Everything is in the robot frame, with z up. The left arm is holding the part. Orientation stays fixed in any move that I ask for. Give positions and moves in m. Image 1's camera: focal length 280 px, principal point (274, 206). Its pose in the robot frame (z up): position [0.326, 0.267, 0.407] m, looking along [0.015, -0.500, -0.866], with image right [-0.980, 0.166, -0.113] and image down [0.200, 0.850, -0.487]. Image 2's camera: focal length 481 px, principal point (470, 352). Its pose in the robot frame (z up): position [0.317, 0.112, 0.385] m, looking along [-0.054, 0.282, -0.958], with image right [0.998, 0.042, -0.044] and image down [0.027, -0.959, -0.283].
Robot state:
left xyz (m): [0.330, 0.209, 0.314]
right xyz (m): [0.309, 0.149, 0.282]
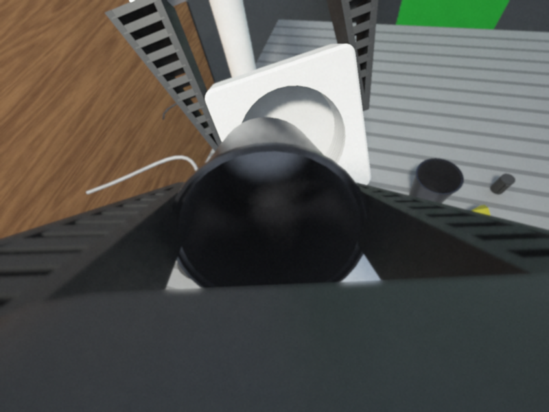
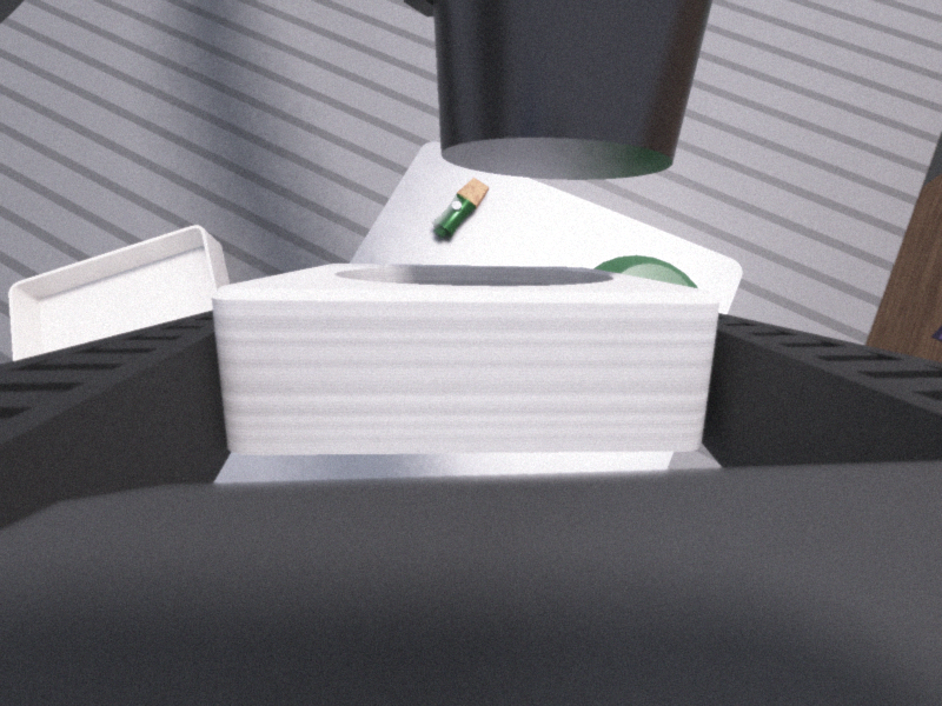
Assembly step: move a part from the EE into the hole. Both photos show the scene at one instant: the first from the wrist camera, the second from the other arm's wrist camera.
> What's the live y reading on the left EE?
0.209 m
